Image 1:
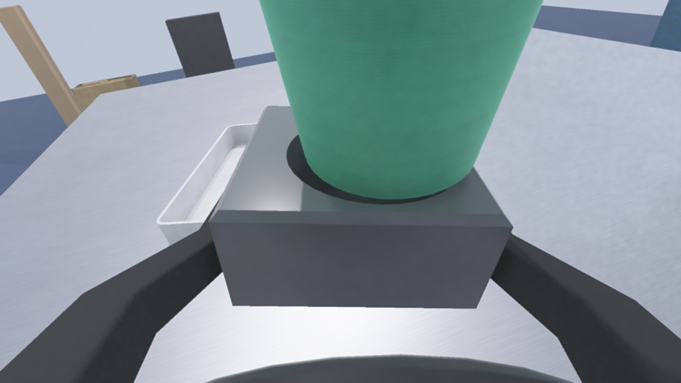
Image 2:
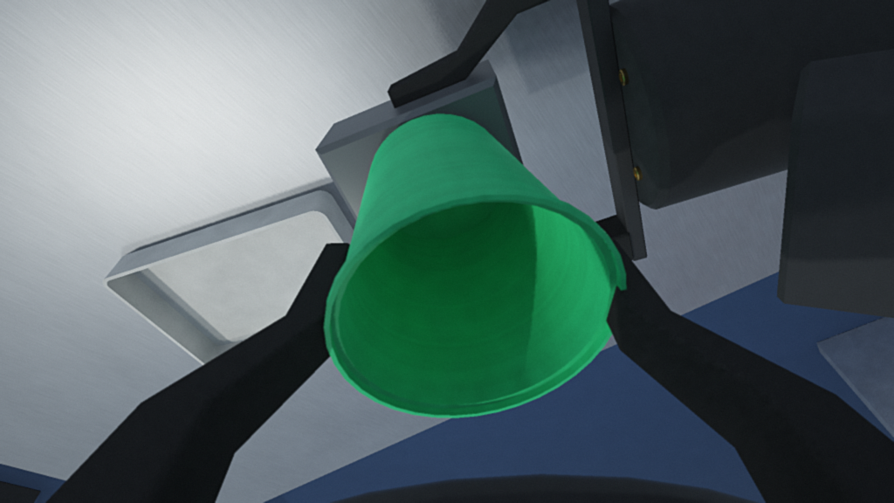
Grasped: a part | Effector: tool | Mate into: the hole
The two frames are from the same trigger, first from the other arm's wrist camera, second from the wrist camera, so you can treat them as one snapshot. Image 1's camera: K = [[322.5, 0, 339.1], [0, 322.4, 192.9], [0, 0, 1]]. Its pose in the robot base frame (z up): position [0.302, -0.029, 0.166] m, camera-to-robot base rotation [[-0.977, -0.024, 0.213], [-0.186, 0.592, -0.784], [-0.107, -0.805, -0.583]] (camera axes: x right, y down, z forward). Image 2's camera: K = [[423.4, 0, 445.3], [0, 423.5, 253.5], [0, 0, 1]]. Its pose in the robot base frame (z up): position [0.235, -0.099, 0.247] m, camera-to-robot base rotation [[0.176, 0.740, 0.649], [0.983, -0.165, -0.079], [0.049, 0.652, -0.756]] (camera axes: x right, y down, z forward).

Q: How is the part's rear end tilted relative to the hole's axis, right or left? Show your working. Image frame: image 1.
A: Leading end at (388, 141)
30 mm back along its center line: (393, 20)
If it were straight, that would be at (403, 16)
The difference has a component of 9.6 px left
At about 4.75 px/mm, that's 9.6 / 4.75 = 2.0 mm
Its rear end leans asin(2.0 / 30) = 4° that way, so its leading end points right
=> Left
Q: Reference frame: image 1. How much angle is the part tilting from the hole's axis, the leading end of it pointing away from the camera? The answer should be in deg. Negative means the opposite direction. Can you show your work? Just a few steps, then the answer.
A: If it were straight, the part would be seen about 64° from end-on
It's seen about 57° from end-on
Its rear end leans 64 - 57 = 7° closer to the camera, so its leading end points farther from the camera
=> +7
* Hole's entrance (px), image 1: (373, 151)
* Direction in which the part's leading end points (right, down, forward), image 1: [0.06, 0.74, 0.67]
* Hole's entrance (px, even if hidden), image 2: (442, 188)
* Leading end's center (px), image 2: (438, 182)
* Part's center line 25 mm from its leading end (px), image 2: (449, 221)
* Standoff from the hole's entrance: 3.3 mm
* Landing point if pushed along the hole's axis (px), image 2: (438, 178)
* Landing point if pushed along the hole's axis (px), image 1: (386, 152)
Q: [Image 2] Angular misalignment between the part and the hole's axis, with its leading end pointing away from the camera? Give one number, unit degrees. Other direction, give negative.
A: -2
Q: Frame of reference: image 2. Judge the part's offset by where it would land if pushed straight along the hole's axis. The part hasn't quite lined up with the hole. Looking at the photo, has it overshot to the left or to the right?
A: It has overshot to the left.
